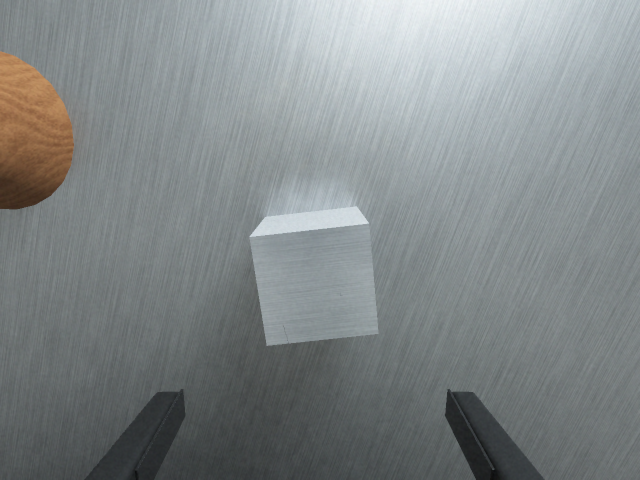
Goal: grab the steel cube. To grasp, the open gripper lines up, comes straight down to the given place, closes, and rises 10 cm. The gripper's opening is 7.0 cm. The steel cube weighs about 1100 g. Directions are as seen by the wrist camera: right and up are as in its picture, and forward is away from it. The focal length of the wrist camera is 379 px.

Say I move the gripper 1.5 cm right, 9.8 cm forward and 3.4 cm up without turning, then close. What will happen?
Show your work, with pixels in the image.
Open fingertips: [280, 258] and [413, 259]
Their height above the table: 2.3 cm
Way in: a finger hits the steel cube at [273, 284].
Answer: A finger hits the steel cube on the way in.

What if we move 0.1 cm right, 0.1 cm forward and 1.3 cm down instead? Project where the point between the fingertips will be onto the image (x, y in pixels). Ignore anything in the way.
[318, 449]
